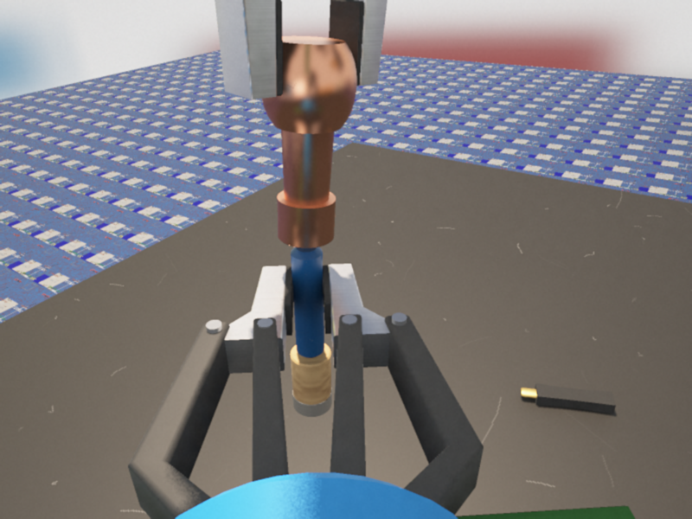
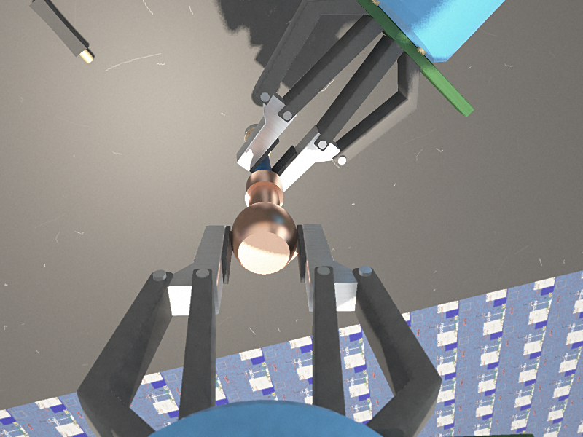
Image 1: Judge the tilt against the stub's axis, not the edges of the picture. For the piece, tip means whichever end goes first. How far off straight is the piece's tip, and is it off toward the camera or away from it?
3°, toward the camera
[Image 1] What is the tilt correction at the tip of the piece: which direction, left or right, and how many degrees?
Right, 3°
